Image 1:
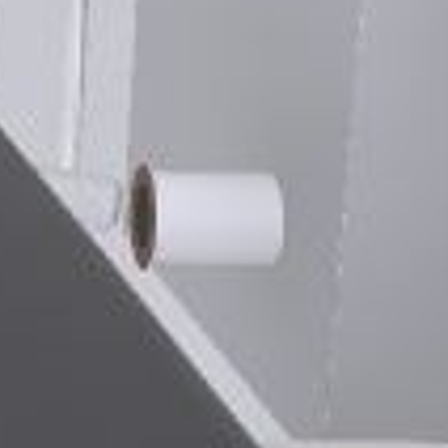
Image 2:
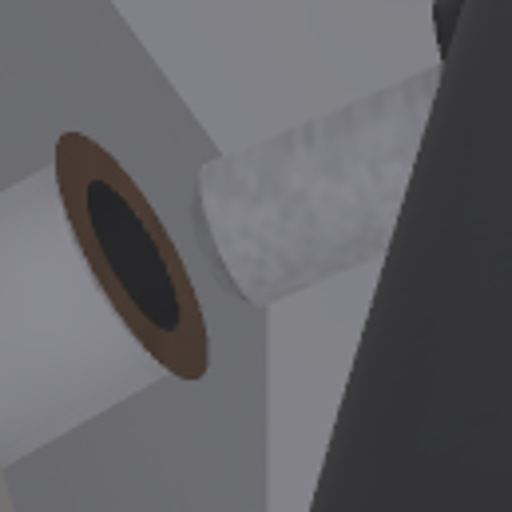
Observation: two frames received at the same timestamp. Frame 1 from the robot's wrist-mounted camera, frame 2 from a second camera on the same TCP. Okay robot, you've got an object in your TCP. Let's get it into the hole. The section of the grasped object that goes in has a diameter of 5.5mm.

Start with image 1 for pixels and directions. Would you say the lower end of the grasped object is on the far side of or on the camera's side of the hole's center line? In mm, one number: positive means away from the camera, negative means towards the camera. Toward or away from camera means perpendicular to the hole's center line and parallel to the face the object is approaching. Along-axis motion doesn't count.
-0.3
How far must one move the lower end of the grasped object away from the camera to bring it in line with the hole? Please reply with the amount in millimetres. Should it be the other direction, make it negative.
+0.3
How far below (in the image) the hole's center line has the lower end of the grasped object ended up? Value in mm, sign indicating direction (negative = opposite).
-1.2
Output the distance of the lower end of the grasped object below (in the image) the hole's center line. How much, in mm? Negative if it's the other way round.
-1.2
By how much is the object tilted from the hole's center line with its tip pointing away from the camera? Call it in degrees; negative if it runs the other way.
+3
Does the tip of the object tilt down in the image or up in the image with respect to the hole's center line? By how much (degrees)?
down, 6 degrees
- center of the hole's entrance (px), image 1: (142, 216)
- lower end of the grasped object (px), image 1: (115, 203)
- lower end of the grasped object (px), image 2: (213, 244)
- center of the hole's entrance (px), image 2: (132, 255)
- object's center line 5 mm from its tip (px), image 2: (339, 190)
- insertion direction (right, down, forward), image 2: [-0.86, 0.50, 0.09]
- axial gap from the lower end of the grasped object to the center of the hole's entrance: 2.6 mm
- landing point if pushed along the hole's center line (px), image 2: (151, 279)
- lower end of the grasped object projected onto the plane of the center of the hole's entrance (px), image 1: (143, 204)
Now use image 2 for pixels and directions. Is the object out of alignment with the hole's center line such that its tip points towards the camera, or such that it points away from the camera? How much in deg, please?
towards, 1 degree
